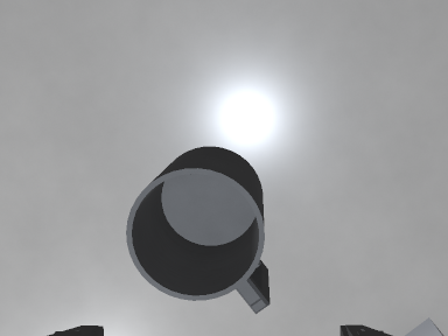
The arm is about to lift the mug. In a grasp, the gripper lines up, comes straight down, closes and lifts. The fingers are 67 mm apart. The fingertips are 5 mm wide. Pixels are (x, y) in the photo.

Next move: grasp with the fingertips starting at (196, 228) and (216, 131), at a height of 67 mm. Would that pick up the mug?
Yes
